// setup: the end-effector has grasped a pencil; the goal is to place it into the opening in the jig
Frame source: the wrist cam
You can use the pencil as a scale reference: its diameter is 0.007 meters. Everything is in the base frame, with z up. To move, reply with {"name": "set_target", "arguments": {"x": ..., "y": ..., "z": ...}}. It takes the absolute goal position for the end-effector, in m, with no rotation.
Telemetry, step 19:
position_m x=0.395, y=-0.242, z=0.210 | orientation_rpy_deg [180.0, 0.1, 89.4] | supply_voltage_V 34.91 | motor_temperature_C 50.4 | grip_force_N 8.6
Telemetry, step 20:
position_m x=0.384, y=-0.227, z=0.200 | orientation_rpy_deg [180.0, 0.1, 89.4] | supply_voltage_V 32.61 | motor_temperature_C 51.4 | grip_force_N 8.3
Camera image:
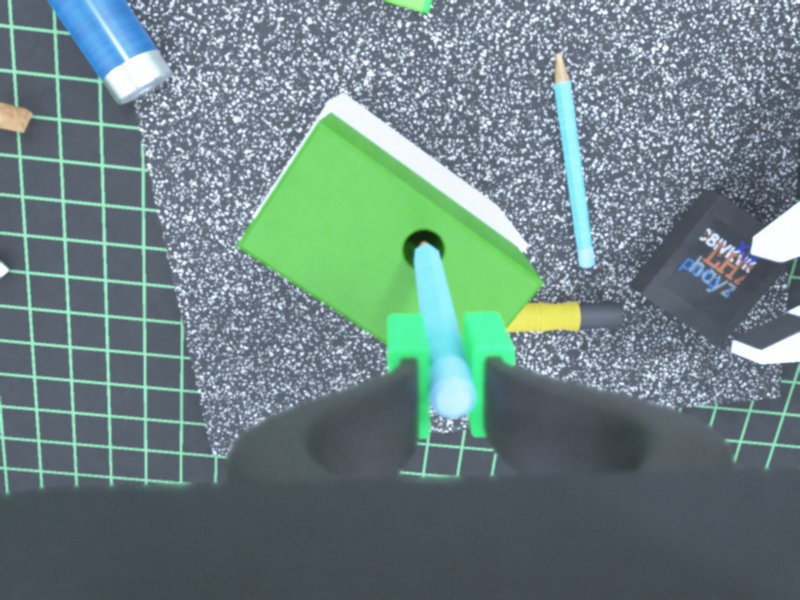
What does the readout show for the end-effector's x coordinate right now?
0.384 m
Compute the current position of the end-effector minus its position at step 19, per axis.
x=-0.011, y=0.015, z=-0.010
